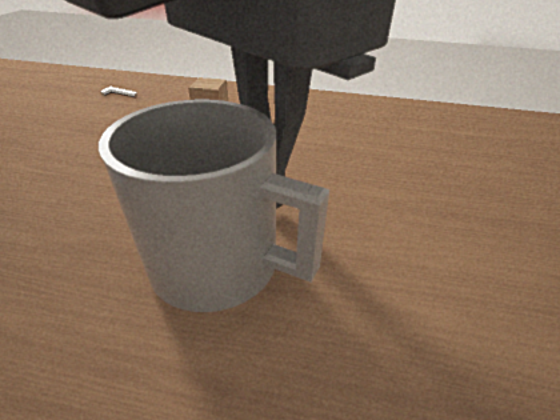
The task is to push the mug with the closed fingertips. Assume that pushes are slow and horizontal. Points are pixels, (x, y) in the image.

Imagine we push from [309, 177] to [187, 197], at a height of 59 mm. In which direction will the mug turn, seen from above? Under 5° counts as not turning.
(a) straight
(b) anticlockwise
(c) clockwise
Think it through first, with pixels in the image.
In the image, it goes mostly left.
The center of mass is at [214, 218]. Projected to the push's height, it's at [209, 182].
The push's line passes below the center of mass.
Pushing left, below the center of mass, turns it clockwise.
Answer: c
